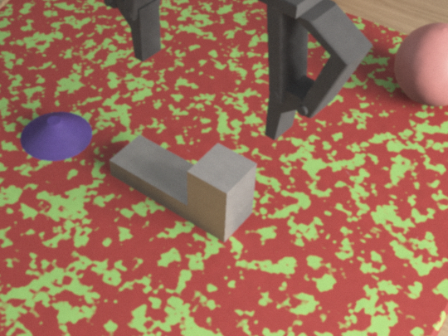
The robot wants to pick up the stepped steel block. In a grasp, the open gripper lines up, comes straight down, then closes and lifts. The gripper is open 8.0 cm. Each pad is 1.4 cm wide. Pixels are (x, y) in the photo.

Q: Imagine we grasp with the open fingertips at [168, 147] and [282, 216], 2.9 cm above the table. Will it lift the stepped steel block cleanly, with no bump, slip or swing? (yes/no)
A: yes
